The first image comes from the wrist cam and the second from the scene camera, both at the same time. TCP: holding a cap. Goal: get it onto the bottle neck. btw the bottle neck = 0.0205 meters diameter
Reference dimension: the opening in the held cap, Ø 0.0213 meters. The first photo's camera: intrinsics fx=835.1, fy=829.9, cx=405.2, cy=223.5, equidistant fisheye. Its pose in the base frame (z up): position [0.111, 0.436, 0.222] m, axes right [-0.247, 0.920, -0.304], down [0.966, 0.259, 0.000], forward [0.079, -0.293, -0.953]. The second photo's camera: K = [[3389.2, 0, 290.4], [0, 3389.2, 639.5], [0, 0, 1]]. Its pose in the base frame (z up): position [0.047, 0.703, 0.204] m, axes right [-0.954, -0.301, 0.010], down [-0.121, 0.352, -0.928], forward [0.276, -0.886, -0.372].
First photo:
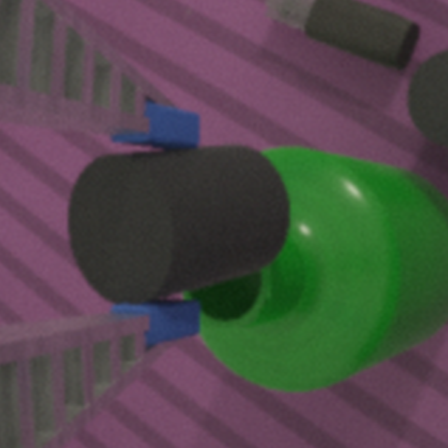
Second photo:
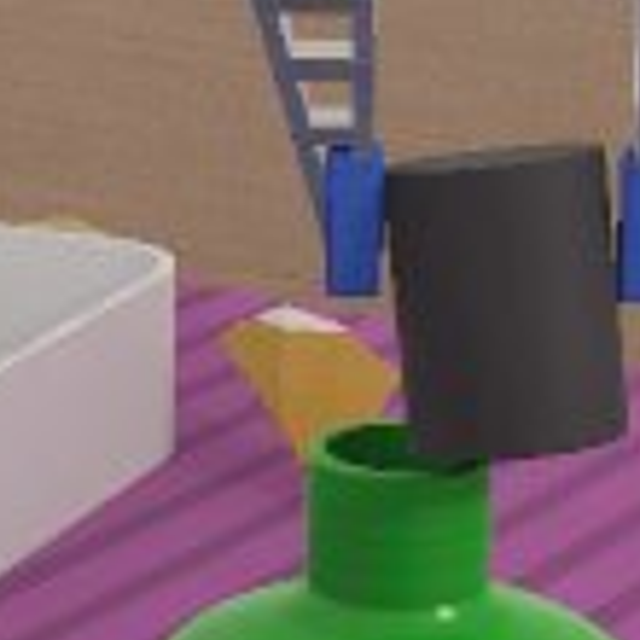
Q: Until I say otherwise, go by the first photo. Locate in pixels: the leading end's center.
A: (238, 209)

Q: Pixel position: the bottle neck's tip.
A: (222, 277)

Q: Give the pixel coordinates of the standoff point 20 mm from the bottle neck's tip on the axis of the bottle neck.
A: (163, 284)

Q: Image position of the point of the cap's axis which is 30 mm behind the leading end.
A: (120, 230)

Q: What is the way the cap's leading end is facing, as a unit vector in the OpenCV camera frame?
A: [0.45, -0.12, 0.88]

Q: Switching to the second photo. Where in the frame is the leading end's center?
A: (519, 442)

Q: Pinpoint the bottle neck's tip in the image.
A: (400, 447)

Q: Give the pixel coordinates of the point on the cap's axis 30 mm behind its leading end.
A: (492, 164)

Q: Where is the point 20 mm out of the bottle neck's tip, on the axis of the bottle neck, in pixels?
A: (404, 271)

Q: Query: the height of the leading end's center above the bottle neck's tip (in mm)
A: 2.5 mm

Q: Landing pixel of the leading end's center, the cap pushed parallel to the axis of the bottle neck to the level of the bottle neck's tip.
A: (518, 464)

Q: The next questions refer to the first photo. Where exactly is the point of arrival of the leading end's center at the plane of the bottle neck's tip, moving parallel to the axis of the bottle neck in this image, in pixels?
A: (244, 209)

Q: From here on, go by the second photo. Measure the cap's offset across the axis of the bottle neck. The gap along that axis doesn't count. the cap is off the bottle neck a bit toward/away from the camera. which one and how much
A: toward, 4.6 mm

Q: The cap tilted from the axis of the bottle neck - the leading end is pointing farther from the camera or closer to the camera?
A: closer

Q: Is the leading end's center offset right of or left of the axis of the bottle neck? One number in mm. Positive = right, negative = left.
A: +12.9

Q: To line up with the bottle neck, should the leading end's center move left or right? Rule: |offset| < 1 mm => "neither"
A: left

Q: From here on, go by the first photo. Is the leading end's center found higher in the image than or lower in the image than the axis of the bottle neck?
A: higher

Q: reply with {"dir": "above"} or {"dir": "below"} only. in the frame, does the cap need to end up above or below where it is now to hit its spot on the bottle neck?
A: {"dir": "below"}
